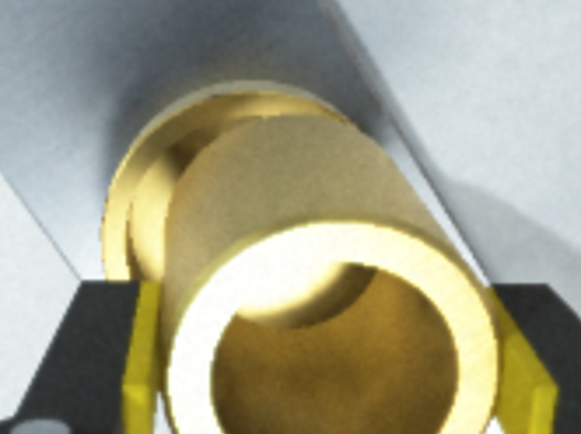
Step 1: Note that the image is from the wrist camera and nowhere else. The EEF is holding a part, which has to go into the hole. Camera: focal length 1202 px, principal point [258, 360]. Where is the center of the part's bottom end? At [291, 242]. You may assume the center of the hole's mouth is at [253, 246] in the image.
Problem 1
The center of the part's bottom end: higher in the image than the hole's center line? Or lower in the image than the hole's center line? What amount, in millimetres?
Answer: 3.0 mm higher
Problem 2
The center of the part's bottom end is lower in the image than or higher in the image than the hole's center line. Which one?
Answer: higher
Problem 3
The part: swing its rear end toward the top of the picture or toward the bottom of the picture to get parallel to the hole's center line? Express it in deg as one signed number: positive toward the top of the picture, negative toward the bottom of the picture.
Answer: 4.2
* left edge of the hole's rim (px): [124, 247]
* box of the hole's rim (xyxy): [124, 116, 380, 367]
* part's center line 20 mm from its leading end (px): [306, 290]
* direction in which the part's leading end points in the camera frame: [-0.07, -0.39, 0.92]
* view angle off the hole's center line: 13.3°
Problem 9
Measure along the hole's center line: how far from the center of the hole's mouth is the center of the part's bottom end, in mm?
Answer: Can't tell exactly when looking along the axis: roughly 0 to 15 mm. A look from the side would settle it.
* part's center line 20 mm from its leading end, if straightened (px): [300, 279]
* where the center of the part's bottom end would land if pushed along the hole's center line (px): [287, 225]
